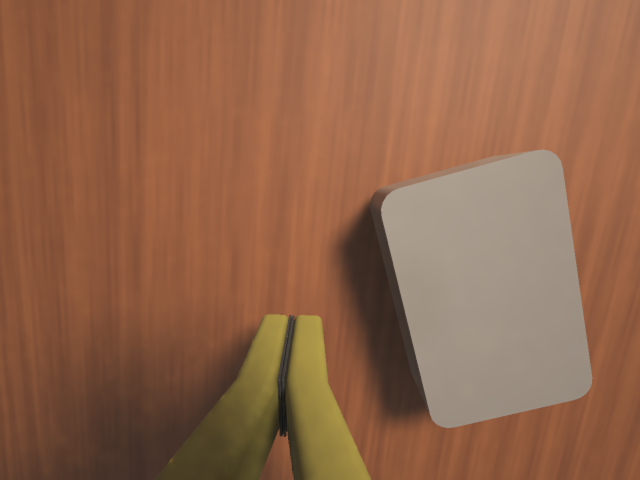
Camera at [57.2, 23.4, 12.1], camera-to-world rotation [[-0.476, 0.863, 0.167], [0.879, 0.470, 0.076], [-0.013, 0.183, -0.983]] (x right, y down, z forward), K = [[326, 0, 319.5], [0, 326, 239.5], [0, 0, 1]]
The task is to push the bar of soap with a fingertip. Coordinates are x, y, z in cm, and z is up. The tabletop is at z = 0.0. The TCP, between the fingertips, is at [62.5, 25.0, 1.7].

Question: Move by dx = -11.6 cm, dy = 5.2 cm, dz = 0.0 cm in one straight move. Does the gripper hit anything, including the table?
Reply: Yes.

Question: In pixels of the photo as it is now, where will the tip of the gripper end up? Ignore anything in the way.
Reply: [627, 99]

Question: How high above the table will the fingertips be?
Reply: 1.7 cm
